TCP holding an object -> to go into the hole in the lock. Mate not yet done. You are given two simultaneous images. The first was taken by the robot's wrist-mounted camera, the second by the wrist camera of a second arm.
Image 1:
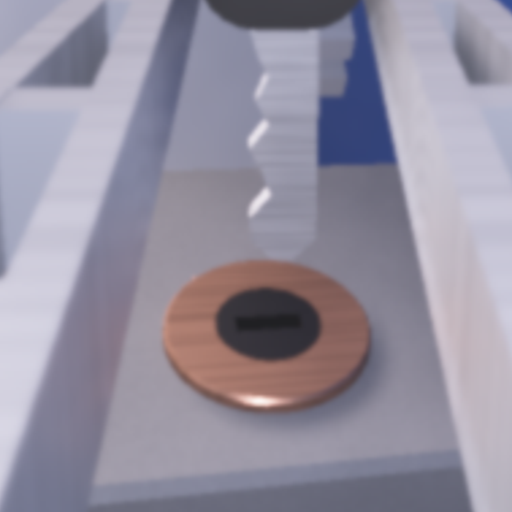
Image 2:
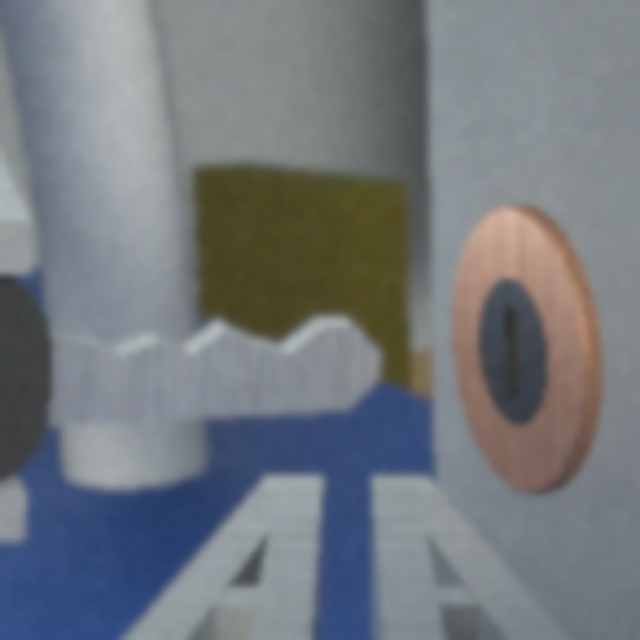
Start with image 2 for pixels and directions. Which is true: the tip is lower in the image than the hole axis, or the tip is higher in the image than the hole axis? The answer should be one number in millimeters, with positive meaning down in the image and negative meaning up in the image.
-0.5
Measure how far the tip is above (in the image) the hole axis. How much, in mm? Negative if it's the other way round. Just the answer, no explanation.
0.5
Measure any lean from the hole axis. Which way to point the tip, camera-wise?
Toward the camera.
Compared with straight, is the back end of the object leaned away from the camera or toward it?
Toward the camera
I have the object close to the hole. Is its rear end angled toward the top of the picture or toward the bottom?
Top
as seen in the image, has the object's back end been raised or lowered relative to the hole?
it's been raised.
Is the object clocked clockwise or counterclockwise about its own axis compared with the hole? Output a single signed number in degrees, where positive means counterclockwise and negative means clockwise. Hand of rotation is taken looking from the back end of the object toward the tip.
-10
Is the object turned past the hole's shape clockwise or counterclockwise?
clockwise
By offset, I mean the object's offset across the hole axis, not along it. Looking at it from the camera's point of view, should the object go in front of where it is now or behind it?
front
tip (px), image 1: (281,254)
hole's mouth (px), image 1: (268,322)
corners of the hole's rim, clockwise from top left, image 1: (234,317), (298,313), (302,327), (237,331)
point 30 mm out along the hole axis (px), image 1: (286,127)
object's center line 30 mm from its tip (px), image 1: (282,40)
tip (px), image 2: (374,362)
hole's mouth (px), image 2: (512,352)
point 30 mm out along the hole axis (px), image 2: (223,384)
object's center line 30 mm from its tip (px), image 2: (69,373)
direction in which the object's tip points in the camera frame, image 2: [0.89, -0.07, 0.44]
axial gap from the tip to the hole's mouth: 13.5 mm
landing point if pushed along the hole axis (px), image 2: (495,348)
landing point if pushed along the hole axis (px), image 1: (273,340)
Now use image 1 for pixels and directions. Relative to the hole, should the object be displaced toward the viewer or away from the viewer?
Away from the viewer
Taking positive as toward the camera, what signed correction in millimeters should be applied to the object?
-3.4 mm
